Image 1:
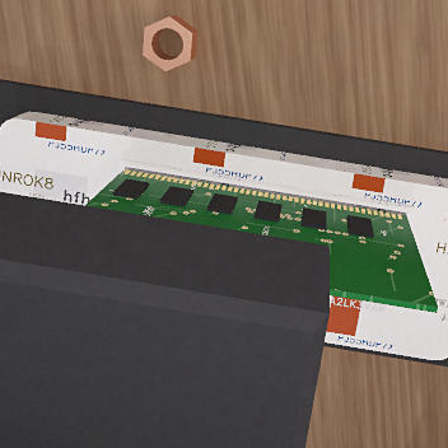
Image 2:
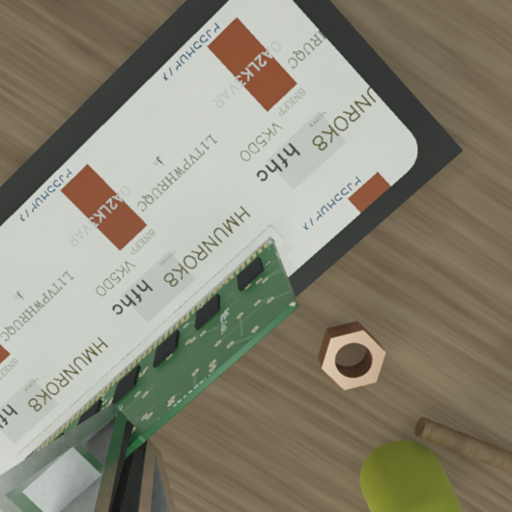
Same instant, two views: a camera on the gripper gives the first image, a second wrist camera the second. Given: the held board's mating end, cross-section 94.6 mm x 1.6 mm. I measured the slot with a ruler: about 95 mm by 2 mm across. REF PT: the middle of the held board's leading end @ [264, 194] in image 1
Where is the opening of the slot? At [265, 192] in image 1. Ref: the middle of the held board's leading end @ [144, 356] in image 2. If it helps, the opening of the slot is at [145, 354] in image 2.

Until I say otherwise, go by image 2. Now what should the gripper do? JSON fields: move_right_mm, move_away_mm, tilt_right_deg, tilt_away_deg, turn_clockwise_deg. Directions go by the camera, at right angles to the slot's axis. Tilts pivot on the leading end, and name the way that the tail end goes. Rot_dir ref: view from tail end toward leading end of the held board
{"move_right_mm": 0.0, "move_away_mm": 0.0, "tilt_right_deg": 0, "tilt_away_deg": 0, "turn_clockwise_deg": 0}
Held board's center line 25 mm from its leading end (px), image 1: [255, 226]
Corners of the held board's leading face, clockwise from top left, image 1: [131, 170], [399, 214], [398, 218], [130, 174]
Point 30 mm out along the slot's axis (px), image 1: [253, 232]
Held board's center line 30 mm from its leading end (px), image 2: [130, 407]
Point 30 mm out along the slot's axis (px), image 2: [131, 403]
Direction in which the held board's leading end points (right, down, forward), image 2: [0.03, -0.19, 0.98]
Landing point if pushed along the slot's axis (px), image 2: [144, 354]
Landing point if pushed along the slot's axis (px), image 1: [265, 192]
